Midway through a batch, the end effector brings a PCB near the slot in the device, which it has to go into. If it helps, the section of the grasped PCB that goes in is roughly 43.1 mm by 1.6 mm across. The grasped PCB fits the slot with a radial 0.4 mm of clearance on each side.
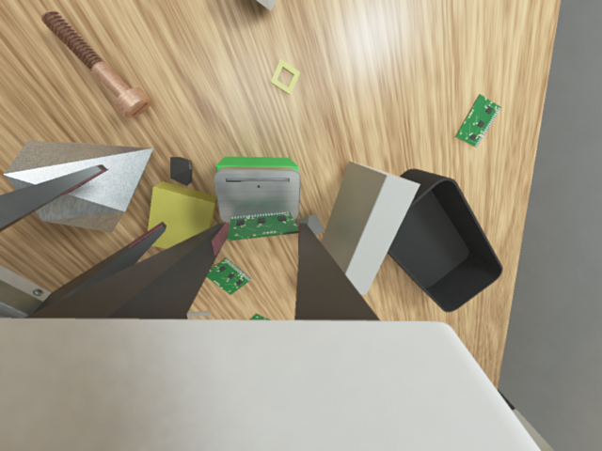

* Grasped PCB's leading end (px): (261, 215)
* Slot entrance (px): (258, 180)
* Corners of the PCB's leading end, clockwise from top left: (231, 216), (289, 211), (289, 213), (231, 218)
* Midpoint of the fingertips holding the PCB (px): (263, 229)
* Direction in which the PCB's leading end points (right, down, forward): [-0.23, -0.41, 0.88]
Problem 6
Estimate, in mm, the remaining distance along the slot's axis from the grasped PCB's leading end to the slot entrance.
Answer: Unclear when looking along the axis: probably 0 to 11 mm. A look from the side would settle it.
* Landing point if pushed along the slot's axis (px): (261, 214)
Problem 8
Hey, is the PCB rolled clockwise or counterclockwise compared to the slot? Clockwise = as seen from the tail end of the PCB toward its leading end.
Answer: Counterclockwise
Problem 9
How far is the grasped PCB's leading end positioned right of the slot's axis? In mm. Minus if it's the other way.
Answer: 0.5
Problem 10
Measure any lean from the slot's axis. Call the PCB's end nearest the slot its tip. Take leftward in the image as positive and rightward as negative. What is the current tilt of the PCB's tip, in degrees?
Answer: 2.0°
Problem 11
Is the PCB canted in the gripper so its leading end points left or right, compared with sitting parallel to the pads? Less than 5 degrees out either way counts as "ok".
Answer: Left
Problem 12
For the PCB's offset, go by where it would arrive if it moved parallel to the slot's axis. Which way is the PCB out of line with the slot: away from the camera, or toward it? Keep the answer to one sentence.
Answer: It is out of line away from the camera.
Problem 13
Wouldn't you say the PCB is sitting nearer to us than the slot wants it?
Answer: No
